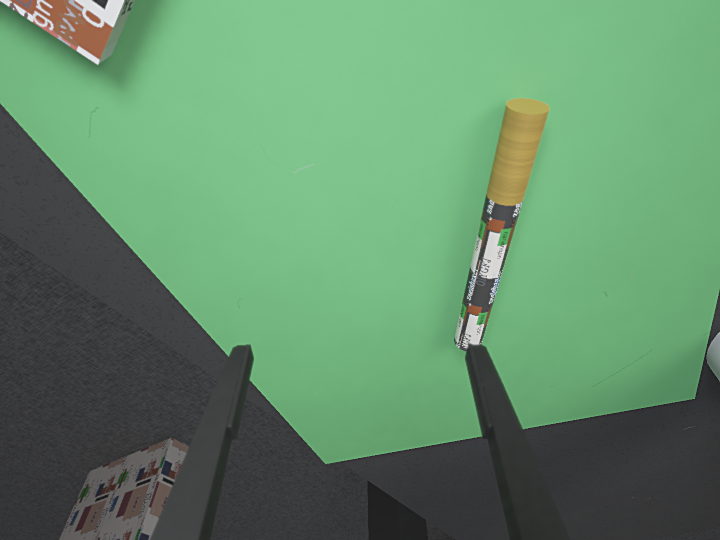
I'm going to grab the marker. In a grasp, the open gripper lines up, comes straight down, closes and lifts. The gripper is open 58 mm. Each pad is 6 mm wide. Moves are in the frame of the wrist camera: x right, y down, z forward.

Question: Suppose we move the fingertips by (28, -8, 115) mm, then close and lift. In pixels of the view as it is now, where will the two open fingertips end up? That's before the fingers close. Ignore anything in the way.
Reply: (357, 297) and (467, 297)

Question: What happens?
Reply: A finger hits the marker on the way in.

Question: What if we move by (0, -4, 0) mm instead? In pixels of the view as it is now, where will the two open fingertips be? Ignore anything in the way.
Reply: (252, 337) and (466, 337)

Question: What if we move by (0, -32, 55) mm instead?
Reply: (285, 245) and (432, 245)

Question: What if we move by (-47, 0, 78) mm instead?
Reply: (188, 319) and (318, 318)

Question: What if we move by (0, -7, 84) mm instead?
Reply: (296, 302) and (422, 301)
